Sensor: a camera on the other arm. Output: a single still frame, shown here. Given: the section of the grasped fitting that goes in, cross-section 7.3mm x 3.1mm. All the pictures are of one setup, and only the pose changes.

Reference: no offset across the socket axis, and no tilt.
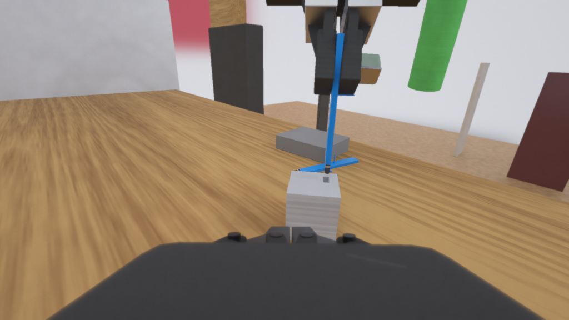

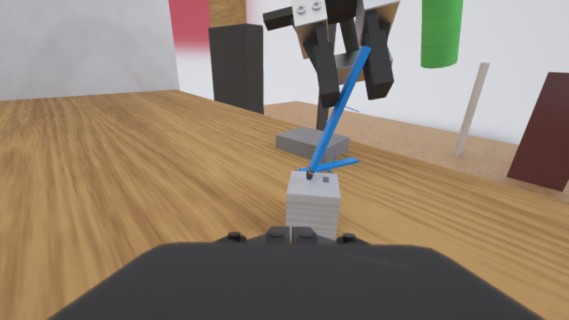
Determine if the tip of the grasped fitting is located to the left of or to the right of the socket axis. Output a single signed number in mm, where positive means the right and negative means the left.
-11.7
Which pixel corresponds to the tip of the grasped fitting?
(308, 177)

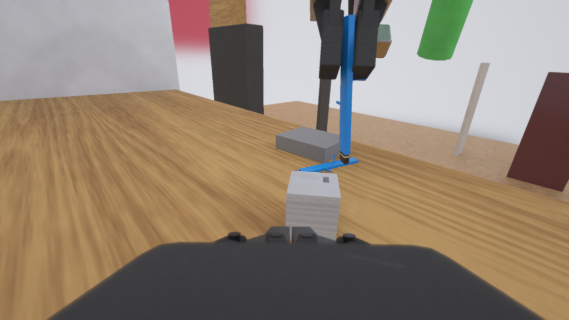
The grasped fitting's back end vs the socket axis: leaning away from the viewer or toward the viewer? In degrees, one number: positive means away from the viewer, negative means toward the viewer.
-1.6
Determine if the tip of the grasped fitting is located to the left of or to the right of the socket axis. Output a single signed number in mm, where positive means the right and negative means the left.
10.4
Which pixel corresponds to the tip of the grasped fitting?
(344, 162)

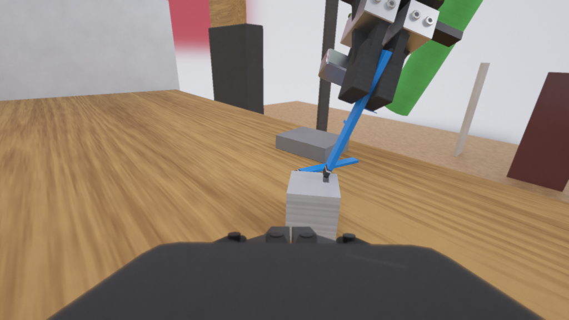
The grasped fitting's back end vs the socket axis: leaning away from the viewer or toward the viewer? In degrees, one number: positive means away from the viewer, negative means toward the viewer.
0.0
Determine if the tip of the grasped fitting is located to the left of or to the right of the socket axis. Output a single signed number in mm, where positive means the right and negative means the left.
-1.1
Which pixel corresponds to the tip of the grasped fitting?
(324, 175)

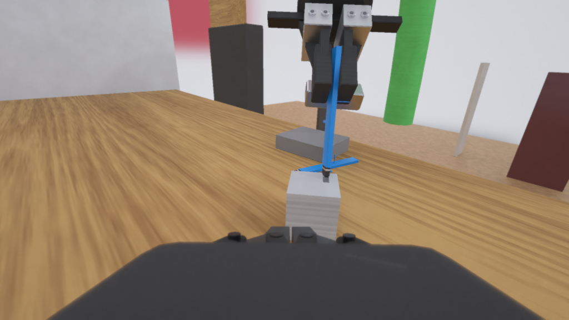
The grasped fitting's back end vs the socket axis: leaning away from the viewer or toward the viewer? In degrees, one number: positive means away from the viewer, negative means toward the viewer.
10.2
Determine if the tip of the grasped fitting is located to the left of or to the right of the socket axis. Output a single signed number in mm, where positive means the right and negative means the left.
-0.5
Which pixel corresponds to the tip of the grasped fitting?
(325, 176)

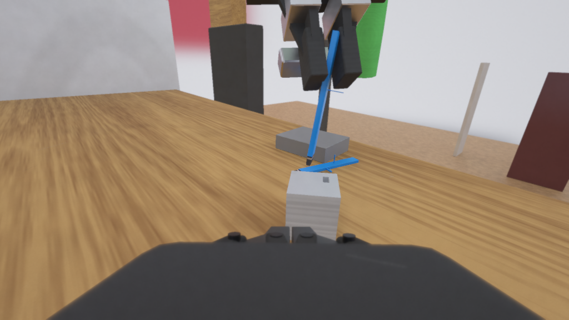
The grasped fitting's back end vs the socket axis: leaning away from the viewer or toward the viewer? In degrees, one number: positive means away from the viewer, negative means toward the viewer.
3.3
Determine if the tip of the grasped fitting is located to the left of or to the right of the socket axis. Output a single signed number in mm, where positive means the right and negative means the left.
-12.2
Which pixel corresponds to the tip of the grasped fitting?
(308, 164)
